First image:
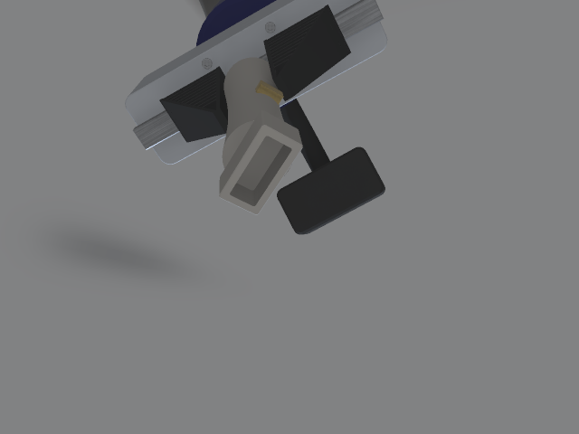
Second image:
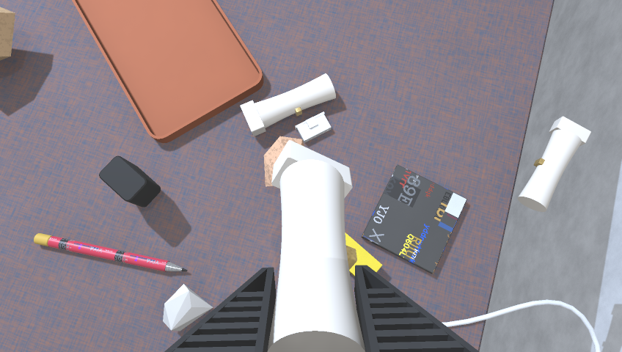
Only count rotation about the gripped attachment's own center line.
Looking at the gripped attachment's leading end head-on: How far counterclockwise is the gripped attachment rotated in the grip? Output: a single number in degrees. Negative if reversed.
30
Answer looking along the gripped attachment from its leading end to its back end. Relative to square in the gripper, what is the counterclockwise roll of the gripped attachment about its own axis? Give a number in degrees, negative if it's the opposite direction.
30
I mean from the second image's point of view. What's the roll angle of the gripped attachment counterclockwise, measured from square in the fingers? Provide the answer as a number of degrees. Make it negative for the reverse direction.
-30
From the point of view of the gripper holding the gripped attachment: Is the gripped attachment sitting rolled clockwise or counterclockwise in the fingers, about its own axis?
Clockwise
